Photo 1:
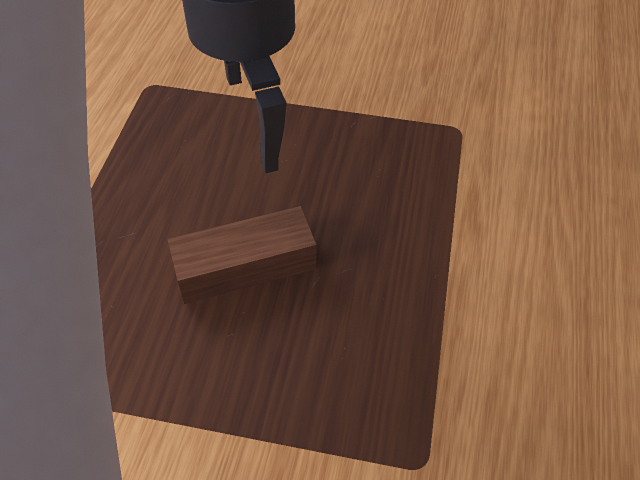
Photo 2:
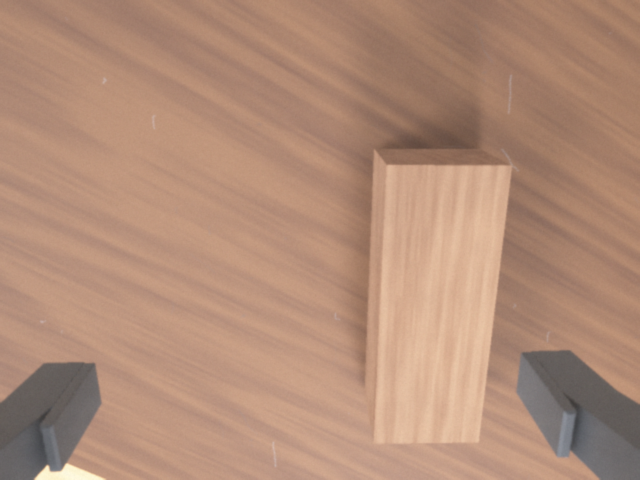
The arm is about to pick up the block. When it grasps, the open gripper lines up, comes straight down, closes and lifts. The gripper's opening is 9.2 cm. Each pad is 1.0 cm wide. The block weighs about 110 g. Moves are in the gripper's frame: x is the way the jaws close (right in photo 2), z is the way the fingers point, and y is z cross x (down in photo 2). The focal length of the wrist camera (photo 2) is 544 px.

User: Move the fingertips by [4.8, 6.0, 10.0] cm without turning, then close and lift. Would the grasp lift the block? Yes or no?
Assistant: Yes
